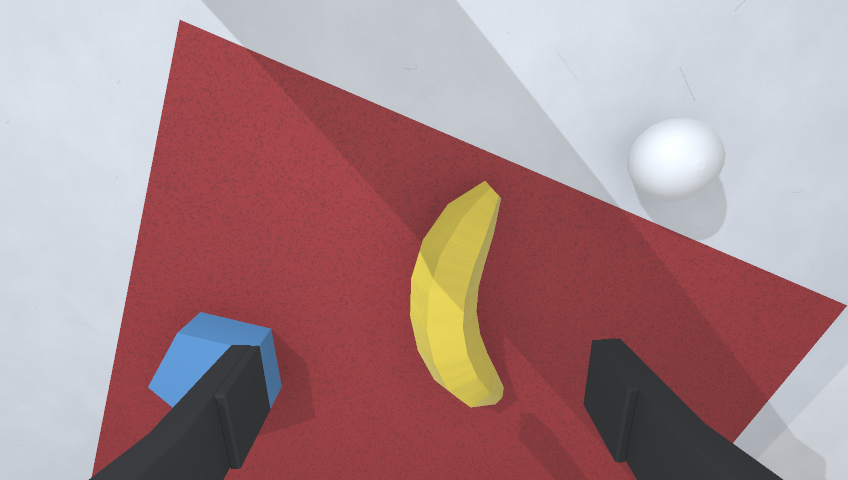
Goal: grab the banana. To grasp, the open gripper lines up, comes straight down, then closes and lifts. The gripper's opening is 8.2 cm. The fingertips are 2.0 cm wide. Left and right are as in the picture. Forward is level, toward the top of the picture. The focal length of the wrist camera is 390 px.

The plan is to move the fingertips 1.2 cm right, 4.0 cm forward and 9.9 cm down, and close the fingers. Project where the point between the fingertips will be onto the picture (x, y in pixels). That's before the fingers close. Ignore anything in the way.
(449, 167)

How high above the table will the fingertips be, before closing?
1.9 cm

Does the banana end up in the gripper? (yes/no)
no
